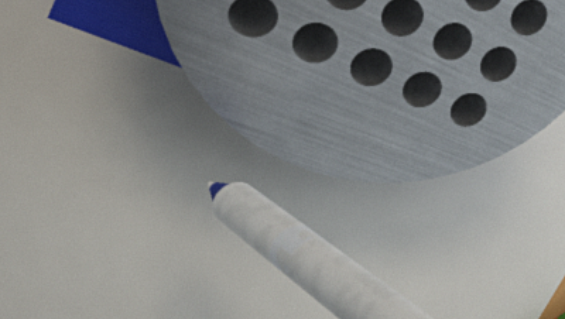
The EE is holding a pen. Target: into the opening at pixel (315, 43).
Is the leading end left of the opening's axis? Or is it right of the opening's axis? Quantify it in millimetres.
Left, 32.0 mm
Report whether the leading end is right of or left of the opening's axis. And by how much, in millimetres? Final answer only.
Left, 32.0 mm
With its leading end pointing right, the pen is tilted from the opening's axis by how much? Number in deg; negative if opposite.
-21
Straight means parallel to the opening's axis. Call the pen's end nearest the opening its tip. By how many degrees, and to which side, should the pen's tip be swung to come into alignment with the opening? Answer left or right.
21 degrees, right
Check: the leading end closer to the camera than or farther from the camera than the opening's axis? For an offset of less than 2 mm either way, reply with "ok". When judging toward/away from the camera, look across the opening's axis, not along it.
Farther
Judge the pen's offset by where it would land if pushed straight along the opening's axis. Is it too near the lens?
No
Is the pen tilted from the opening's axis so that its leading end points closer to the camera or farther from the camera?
Farther
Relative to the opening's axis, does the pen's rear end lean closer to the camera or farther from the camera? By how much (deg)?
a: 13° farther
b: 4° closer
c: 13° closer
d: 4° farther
b
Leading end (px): (209, 183)
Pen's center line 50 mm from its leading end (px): (319, 268)
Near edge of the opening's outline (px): (310, 22)
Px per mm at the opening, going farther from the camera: 3.7
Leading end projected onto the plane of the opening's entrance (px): (206, 164)
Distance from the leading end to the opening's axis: 41.4 mm
